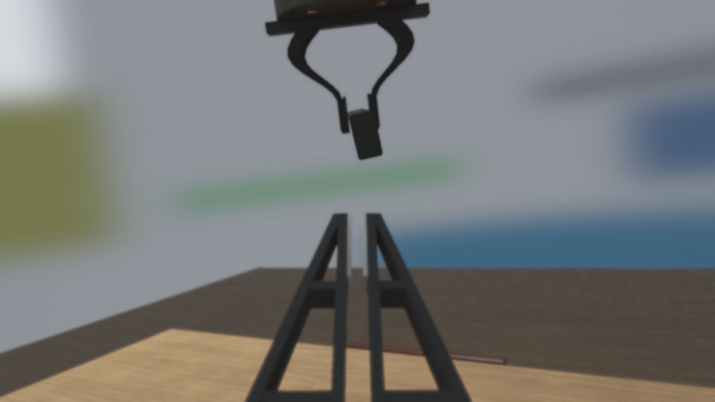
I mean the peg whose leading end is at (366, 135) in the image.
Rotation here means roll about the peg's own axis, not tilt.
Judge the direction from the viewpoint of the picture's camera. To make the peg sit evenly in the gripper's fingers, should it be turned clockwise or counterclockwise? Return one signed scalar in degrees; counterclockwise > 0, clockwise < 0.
-6
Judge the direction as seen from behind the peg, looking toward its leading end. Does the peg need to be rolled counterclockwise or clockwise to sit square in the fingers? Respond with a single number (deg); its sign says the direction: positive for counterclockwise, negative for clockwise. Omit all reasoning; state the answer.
6
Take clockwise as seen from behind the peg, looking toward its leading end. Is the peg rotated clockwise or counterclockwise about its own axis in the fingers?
clockwise
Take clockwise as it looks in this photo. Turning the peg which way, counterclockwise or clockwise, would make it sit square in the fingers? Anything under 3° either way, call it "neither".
clockwise
